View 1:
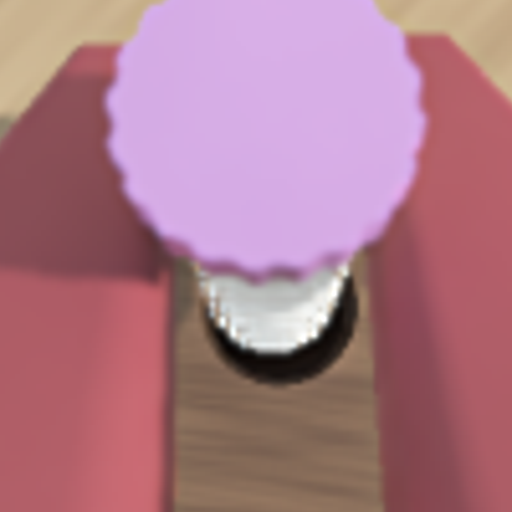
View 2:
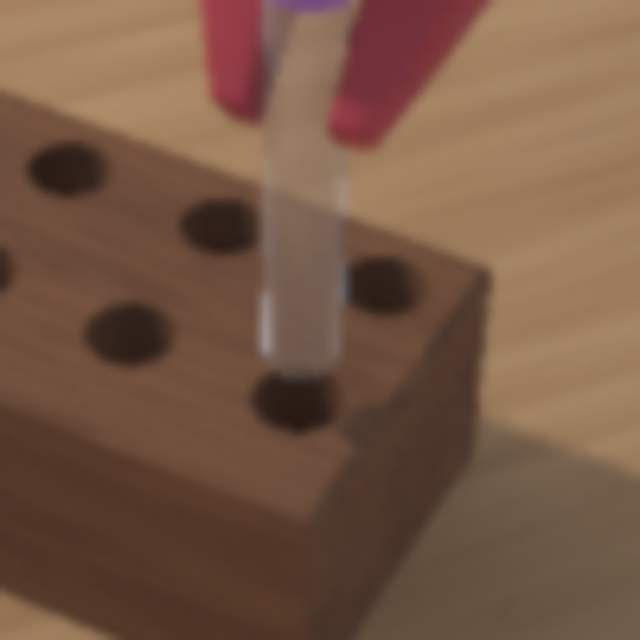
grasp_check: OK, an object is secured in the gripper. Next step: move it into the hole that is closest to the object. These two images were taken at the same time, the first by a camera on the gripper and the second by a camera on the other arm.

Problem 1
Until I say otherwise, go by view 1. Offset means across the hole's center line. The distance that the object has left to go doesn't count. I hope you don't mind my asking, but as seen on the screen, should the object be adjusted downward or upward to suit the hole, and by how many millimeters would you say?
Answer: Downward, 1 mm

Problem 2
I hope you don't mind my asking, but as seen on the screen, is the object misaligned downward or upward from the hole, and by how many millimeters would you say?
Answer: Upward, 1 mm

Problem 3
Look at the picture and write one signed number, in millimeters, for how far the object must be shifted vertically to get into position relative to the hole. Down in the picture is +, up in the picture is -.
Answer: +1 mm

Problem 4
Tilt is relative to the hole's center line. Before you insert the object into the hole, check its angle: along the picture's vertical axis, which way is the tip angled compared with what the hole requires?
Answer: Down
